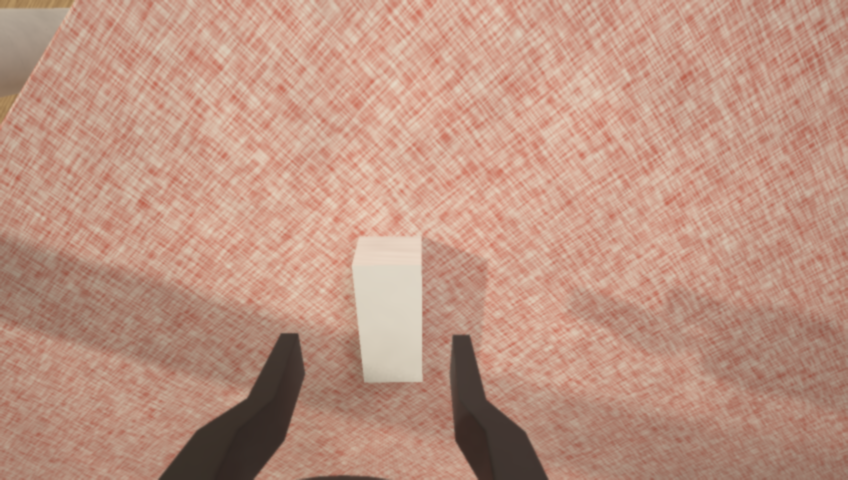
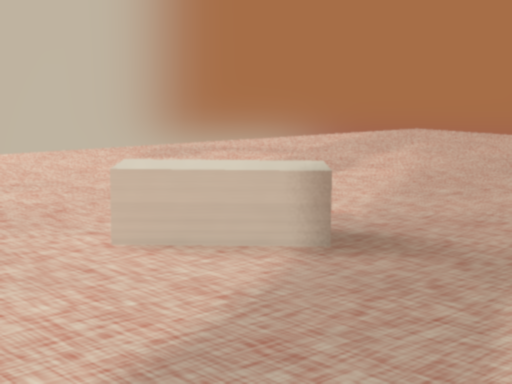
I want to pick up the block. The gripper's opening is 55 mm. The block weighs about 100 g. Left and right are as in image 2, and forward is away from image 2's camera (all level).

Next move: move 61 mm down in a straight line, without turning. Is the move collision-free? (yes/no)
yes
